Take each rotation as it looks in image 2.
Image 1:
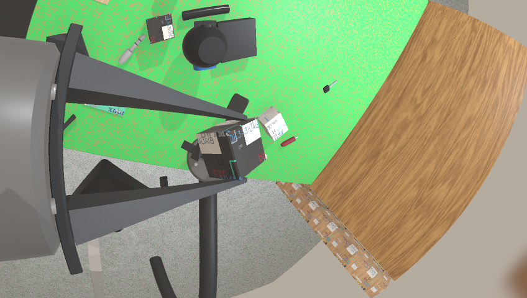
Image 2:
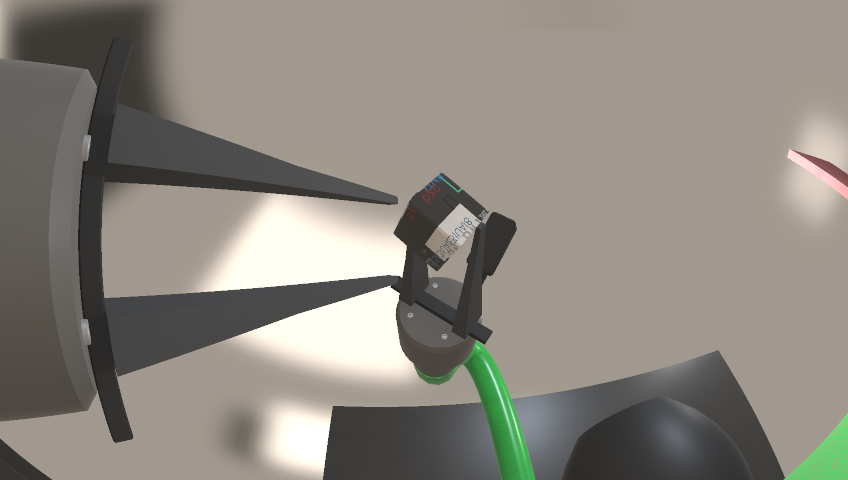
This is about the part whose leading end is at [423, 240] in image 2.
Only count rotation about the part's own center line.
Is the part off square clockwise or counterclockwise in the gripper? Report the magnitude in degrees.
Clockwise, 21.7°
